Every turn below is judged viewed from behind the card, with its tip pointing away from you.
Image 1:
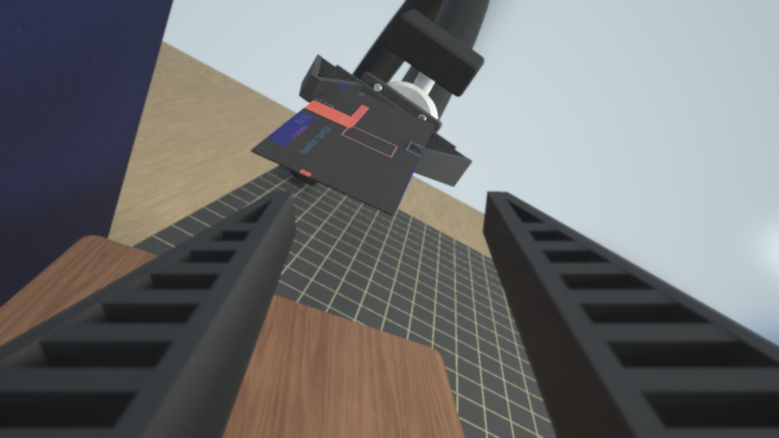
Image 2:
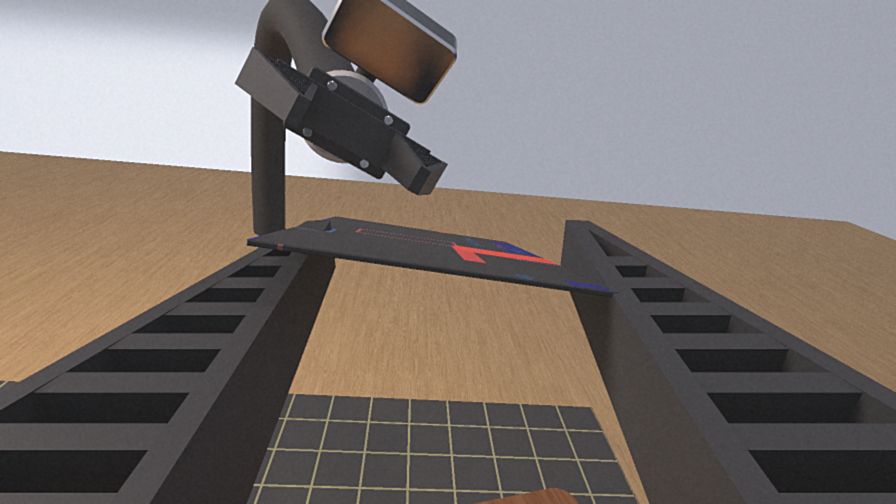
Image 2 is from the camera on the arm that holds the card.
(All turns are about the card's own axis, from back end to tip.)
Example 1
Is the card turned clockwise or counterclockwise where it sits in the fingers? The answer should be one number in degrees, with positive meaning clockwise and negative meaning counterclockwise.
9
